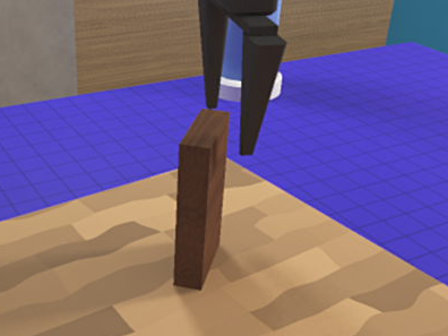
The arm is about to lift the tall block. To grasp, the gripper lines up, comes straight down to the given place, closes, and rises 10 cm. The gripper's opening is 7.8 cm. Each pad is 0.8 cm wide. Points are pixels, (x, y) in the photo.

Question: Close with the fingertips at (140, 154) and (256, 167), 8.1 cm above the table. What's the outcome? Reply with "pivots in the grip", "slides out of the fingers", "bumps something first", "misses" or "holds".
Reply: holds
